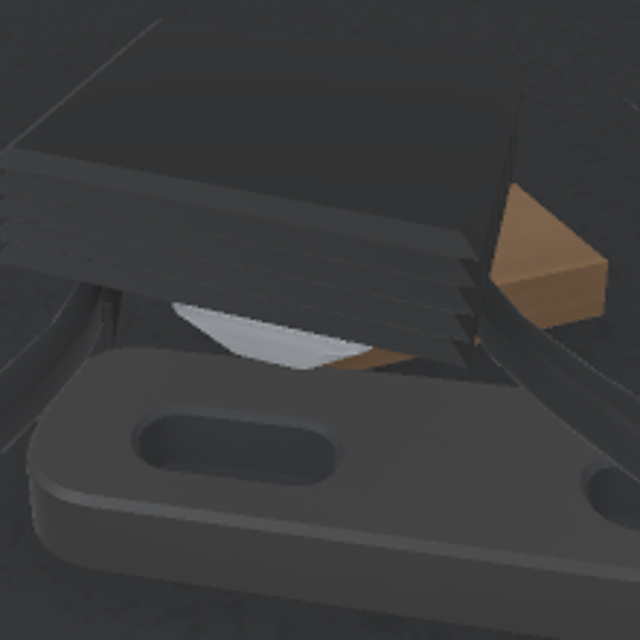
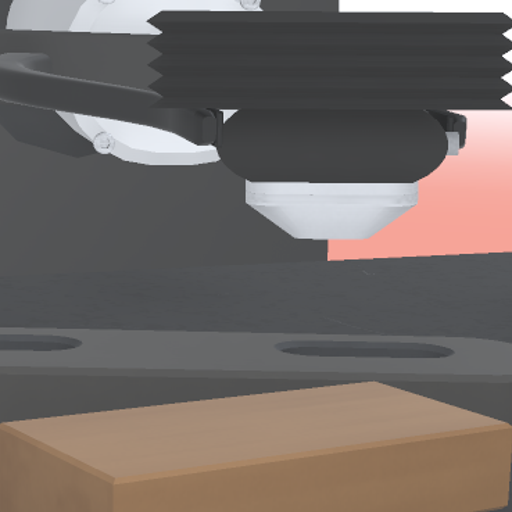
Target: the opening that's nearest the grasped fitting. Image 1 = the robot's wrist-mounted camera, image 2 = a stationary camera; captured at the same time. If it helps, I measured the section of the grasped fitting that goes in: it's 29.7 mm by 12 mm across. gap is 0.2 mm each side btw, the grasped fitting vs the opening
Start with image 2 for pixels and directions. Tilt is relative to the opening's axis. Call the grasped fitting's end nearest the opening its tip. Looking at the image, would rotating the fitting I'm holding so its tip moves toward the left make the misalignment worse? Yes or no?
No
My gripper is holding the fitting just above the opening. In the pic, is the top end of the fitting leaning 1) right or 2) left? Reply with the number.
2
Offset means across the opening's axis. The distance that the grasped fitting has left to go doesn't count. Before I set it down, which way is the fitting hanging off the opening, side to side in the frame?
Left
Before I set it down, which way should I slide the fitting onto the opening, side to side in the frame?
Right
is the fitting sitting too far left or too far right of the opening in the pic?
too far left
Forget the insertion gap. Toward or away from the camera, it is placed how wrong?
Too far away from the camera
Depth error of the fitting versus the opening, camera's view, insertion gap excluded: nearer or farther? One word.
farther
